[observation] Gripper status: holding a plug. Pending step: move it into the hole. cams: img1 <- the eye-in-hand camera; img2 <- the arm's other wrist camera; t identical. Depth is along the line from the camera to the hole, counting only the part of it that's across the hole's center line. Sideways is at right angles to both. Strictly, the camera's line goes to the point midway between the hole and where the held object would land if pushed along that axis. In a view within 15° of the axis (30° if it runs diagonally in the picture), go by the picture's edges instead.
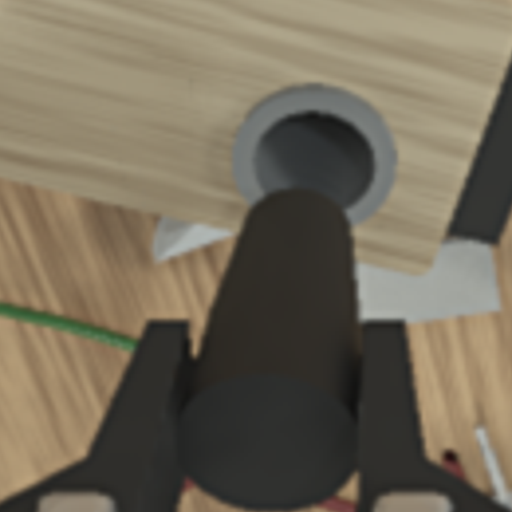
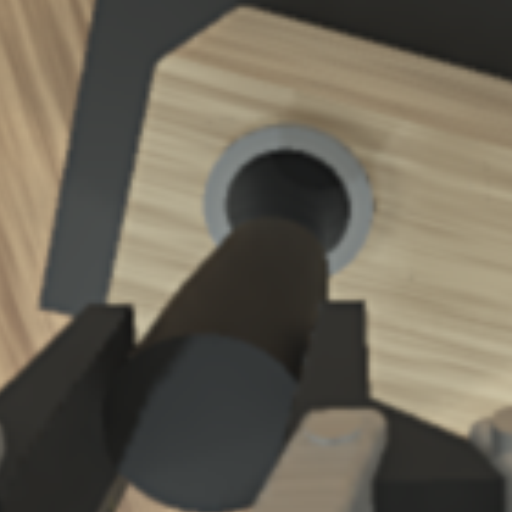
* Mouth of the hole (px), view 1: (314, 165)
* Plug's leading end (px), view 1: (297, 235)
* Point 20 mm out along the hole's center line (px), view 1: (305, 233)
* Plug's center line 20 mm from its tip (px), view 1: (285, 322)
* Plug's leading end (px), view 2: (272, 271)
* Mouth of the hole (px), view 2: (288, 208)
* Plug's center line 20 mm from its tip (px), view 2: (246, 333)
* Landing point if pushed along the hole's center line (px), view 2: (294, 218)
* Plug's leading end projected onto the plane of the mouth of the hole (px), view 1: (308, 156)
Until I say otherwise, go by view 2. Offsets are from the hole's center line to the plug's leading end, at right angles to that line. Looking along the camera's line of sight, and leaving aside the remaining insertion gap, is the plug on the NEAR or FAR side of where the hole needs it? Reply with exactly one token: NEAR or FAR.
FAR
